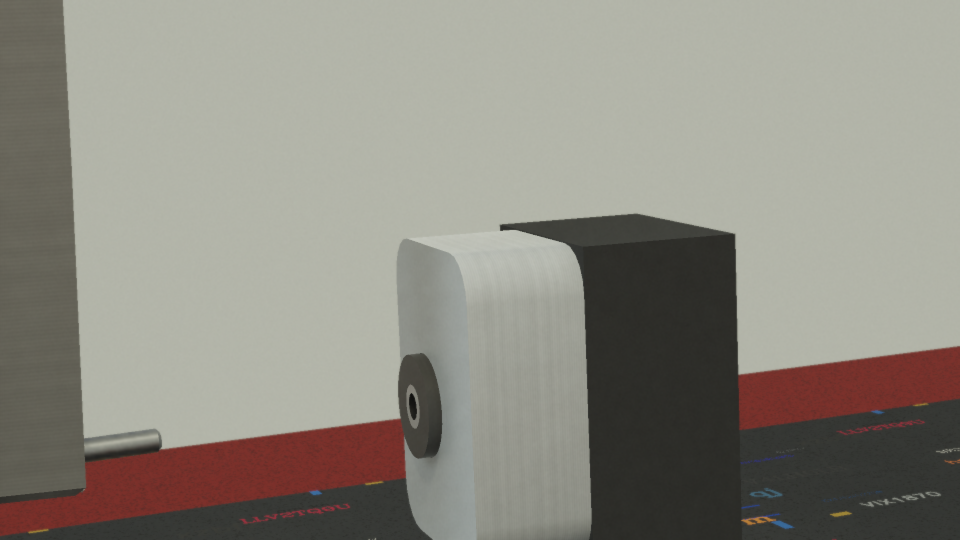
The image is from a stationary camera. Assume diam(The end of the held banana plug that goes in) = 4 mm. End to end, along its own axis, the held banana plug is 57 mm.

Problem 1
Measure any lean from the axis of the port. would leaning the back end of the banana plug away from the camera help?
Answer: yes
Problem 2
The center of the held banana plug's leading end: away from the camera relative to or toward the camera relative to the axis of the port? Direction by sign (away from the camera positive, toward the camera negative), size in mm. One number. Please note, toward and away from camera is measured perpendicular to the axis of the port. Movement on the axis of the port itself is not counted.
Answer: 2.7
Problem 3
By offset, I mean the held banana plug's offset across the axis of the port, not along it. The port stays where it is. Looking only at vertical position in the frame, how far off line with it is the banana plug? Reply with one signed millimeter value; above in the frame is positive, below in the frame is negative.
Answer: -0.8 mm
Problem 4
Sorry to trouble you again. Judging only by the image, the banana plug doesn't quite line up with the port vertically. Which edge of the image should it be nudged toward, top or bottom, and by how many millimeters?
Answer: Top, 0.8 mm
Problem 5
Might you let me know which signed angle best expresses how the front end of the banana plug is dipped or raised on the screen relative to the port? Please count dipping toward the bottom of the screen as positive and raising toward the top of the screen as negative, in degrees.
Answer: -1.6°
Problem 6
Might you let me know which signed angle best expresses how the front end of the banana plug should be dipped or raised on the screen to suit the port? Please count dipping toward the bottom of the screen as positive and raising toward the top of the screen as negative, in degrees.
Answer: +1.6°
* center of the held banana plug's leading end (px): [159, 439]
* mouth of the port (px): [413, 406]
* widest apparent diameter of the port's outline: 27 px
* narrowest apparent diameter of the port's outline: 7 px
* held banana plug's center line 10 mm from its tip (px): [100, 448]
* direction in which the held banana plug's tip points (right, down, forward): [0.91, -0.10, 0.40]
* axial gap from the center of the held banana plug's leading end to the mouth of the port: 43.6 mm
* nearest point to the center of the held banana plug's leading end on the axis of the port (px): [161, 435]
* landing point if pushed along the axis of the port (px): [409, 411]
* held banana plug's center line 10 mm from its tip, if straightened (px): [99, 446]
